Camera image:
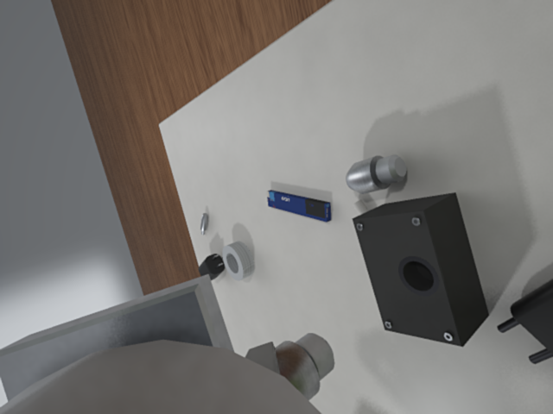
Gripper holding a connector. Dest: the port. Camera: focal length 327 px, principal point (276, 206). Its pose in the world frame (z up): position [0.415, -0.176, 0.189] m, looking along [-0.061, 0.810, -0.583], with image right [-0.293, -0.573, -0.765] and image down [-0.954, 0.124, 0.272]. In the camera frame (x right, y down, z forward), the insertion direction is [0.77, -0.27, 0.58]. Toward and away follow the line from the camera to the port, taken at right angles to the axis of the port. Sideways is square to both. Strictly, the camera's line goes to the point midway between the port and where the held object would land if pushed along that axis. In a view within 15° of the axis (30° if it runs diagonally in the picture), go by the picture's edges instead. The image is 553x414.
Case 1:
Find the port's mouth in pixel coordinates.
(417, 276)
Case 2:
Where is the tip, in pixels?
(322, 349)
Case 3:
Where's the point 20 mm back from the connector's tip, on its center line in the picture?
(287, 376)
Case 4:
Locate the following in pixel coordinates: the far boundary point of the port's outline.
(408, 283)
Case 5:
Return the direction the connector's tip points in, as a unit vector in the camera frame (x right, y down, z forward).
[0.75, -0.24, 0.62]
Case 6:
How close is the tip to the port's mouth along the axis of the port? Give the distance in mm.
75.4 mm
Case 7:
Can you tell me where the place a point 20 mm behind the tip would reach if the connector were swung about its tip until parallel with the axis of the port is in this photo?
(286, 377)
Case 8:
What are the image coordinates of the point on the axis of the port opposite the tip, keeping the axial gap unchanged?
(323, 348)
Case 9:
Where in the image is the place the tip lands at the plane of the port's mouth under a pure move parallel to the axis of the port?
(416, 276)
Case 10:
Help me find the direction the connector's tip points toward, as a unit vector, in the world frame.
[-0.02, 0.04, -1.00]
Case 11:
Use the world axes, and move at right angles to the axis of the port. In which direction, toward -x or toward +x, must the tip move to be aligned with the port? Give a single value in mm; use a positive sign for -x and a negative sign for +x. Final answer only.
-0.4
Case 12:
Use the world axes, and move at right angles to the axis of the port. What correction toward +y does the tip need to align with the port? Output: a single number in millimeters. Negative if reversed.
-0.7
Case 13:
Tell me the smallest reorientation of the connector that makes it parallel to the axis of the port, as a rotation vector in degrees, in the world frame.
[-2, -1, 0]
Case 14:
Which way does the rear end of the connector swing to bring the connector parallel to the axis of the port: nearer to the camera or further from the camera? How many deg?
Further, 3°
